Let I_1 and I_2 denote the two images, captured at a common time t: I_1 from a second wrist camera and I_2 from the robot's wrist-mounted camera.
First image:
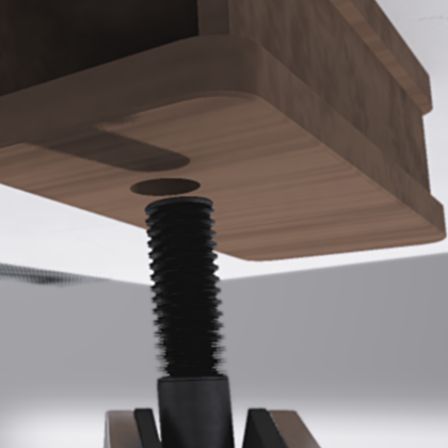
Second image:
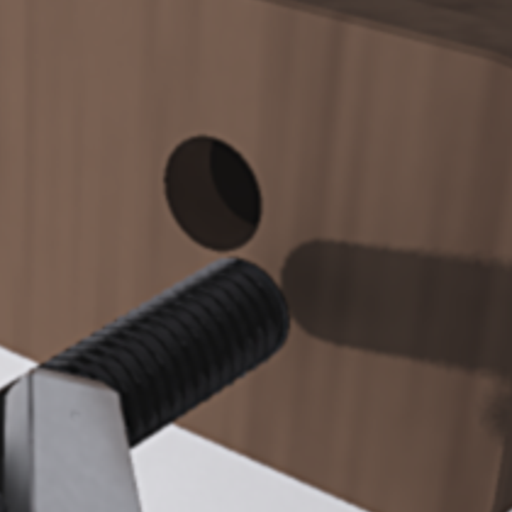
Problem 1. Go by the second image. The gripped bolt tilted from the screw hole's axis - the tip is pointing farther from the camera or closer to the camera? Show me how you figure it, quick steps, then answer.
Tip at [246, 307]
10 mm back along its center line: [156, 363]
If it were straight, that would be at [157, 359]
The difference has a component of 3.2 px farther from the camera
At about 10.51 px/mm, that's 3.2 / 10.51 = 0.3 mm
Its tail end leans asin(0.3 / 10) = 2° that way, so its tip points closer to the camera
So: Closer
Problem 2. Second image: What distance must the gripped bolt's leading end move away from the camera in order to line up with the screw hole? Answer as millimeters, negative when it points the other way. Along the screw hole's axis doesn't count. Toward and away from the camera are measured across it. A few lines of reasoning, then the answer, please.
The second image: tip at [246, 307], screw hole at [211, 194]
The first image: tip at [178, 204], screw hole at [164, 187]
Let g be the gap along the axis, d the offset away from the second image's camera, and s the offset downward in the second image
s ≈ 8.2 mm
In the second image it looks 1.4 mm out along the axis: 0.67 g + 0.75 d - 0.04 s = 1.4
In the first image it looks 2.0 mm out along the axis: 0.97 g + 0.09 d - 0.24 s = 2.0
Solving: g = 4.2 mm, d = -1.5 mm
So: +1.5
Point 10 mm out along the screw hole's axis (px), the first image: [167, 265]
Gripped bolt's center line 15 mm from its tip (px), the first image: [189, 336]
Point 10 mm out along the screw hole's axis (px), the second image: [124, 239]
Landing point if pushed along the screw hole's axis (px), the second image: [281, 286]
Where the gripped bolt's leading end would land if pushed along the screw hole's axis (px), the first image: [177, 168]
